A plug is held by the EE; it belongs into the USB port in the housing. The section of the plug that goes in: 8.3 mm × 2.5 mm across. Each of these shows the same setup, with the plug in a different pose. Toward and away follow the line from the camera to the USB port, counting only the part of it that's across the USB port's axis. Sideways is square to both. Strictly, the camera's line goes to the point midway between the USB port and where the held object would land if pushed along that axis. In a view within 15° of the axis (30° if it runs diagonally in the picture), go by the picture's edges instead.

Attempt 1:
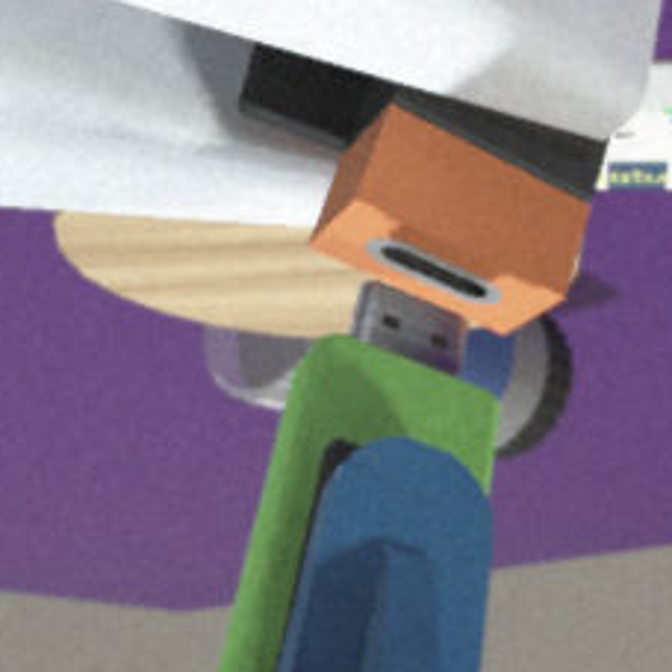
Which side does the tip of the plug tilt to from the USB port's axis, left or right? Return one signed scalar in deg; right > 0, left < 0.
-6

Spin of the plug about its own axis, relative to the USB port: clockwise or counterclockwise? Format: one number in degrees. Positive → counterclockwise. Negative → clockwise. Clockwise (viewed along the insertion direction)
0

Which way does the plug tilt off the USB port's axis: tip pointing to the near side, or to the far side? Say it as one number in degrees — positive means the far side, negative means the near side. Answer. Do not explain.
16

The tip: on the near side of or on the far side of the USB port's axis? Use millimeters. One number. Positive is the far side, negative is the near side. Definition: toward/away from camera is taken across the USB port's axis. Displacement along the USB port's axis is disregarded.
-1.5
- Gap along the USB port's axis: 3.6 mm

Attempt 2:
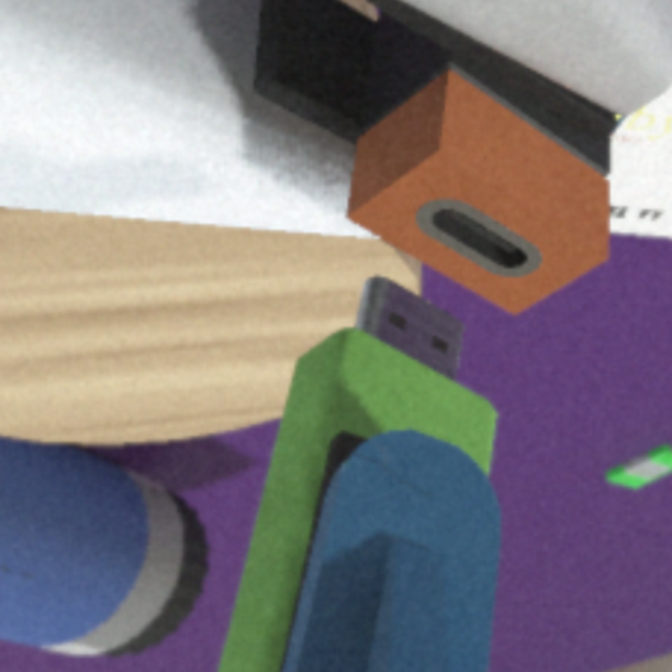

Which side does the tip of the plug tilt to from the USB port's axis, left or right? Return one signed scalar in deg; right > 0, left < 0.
3

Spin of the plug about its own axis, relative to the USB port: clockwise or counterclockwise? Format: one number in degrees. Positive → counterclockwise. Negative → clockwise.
2

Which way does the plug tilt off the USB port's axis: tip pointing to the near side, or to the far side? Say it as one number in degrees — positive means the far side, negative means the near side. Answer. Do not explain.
2

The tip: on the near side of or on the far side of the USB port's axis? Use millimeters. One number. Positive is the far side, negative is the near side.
-0.2
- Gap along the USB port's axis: 6.9 mm

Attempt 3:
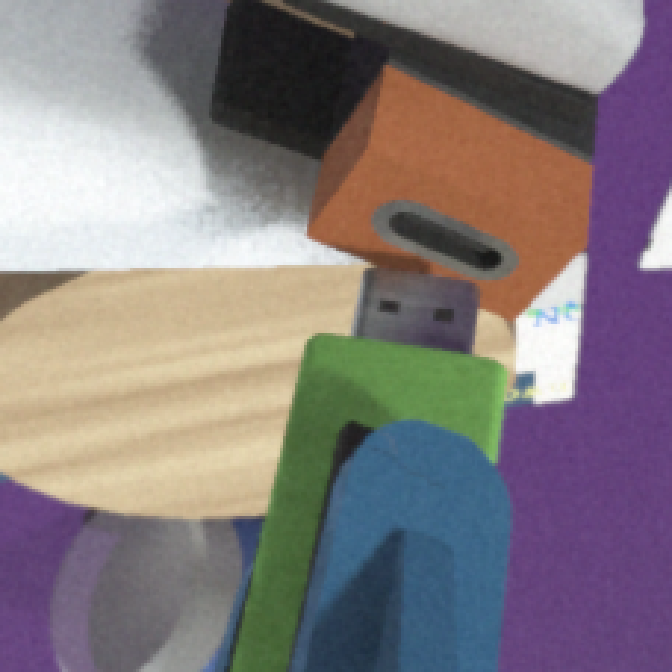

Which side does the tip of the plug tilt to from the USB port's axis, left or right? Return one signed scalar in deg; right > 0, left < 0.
0

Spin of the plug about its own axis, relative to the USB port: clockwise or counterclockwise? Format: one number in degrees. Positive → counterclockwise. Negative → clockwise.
22

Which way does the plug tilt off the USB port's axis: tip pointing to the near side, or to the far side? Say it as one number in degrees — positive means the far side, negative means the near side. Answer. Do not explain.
-6

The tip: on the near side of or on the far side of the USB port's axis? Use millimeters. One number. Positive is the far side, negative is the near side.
1.9
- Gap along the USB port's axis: 2.4 mm

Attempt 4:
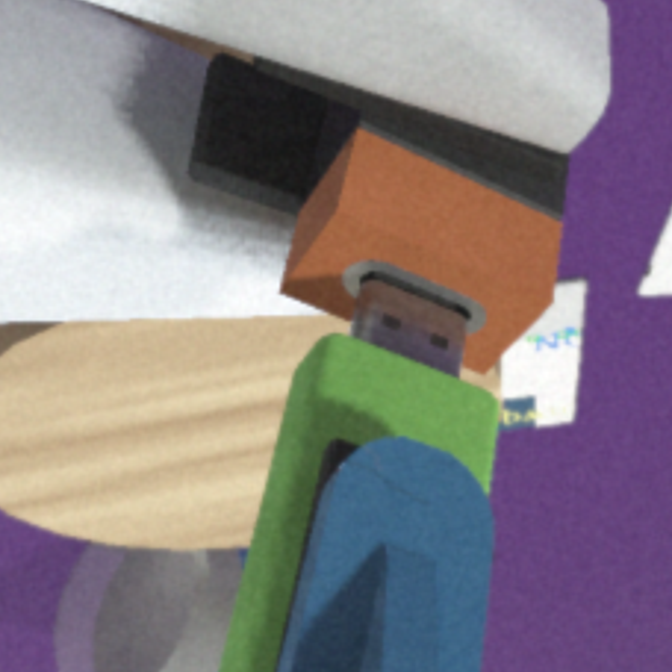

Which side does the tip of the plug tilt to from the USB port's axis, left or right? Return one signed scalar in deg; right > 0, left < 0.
0

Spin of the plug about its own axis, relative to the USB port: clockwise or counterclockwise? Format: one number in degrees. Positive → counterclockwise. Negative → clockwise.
0

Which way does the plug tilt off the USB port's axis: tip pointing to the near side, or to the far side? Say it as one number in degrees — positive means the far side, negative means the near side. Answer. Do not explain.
0

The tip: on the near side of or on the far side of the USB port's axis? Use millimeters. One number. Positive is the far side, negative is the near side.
0.0
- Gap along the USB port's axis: 0.6 mm

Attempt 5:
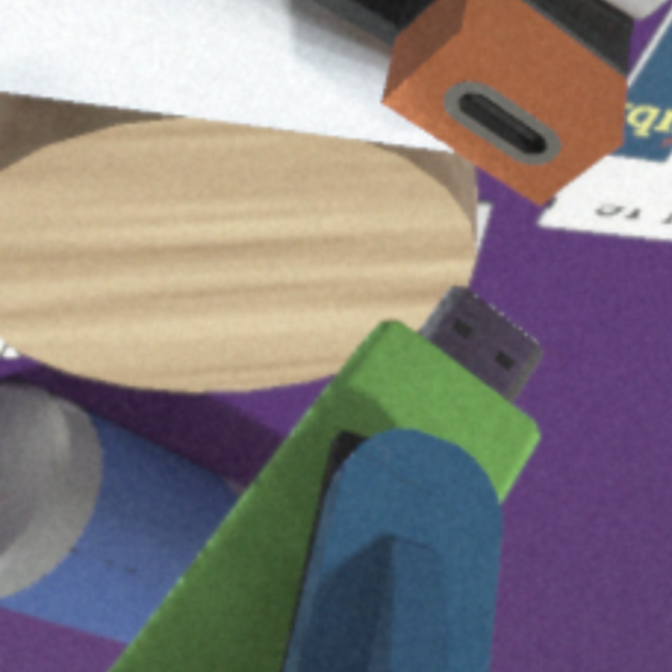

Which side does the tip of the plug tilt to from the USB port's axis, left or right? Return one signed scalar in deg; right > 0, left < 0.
20

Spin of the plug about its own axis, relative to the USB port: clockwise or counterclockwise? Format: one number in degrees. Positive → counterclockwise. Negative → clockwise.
10

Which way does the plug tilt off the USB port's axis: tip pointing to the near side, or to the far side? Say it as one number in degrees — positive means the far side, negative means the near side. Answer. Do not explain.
1

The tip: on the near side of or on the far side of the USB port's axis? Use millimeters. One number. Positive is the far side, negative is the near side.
-1.5
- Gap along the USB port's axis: 21.7 mm

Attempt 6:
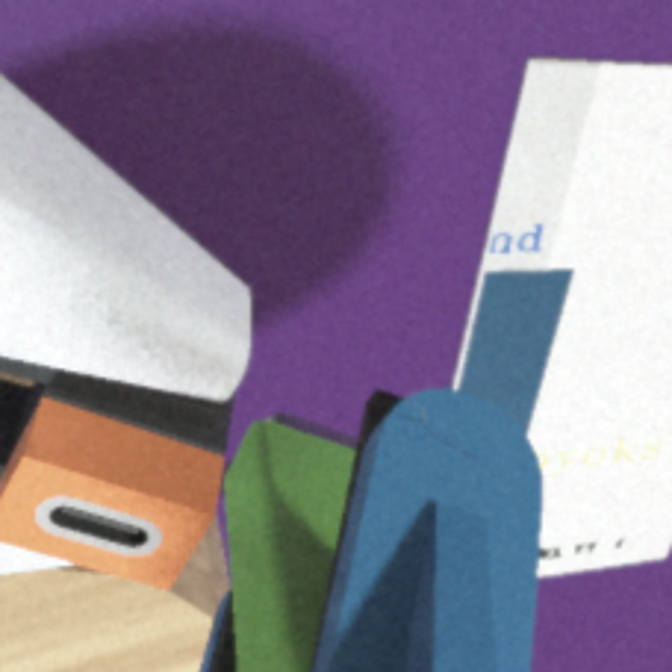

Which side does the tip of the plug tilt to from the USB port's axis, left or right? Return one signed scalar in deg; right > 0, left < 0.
-5

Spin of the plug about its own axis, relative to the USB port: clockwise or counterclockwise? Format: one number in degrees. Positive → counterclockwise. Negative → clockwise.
0

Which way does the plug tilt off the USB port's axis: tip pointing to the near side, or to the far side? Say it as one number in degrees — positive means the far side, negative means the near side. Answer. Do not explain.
18

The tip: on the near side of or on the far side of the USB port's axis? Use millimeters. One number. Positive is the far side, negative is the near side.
-23.9
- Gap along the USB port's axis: 11.2 mm

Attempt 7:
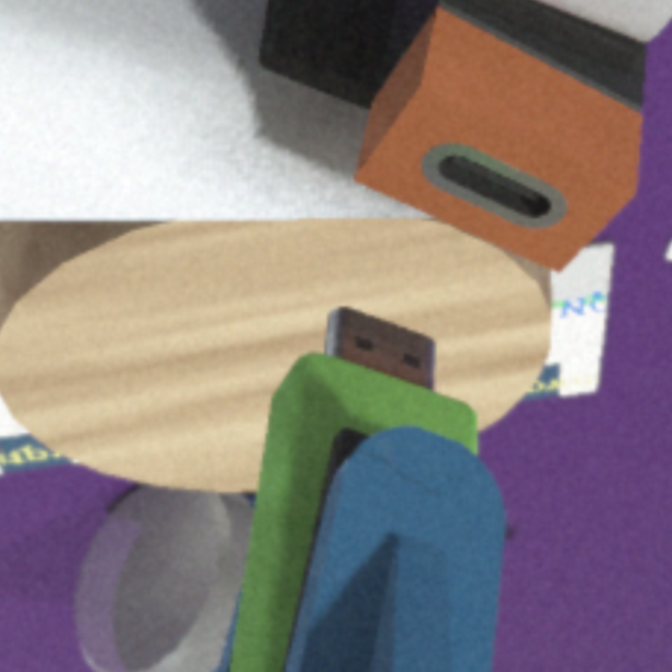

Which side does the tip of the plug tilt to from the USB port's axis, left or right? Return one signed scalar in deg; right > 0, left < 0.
-5

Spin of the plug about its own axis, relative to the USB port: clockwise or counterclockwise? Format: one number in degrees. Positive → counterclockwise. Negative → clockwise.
0

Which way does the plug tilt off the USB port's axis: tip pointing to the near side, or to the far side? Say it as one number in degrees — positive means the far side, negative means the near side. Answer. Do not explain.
7

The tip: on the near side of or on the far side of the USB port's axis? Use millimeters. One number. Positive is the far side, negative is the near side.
12.1
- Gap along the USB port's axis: 5.0 mm

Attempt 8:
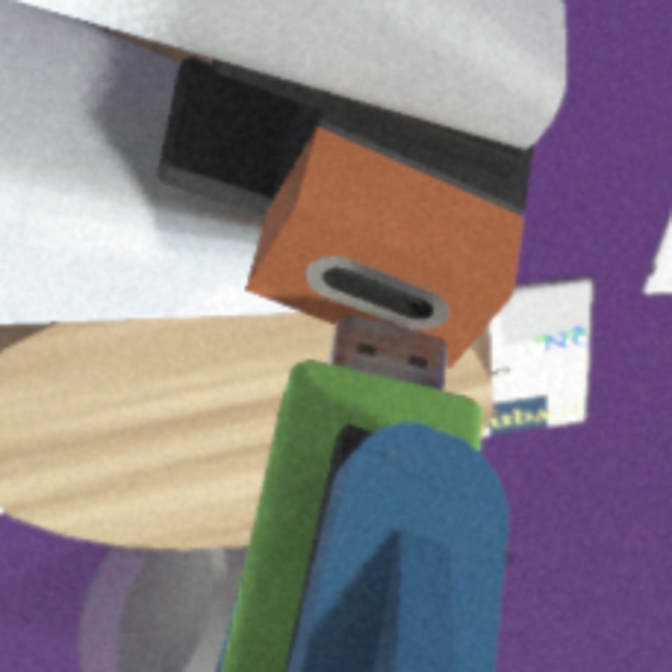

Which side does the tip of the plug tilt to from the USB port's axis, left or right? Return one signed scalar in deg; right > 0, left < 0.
-2

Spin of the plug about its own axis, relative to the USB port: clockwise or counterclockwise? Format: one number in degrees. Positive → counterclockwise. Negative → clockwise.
10

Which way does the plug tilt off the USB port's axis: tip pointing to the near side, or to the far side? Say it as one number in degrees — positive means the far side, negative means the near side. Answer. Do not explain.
8

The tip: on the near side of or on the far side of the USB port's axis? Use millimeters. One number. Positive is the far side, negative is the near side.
1.6
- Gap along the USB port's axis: 2.3 mm
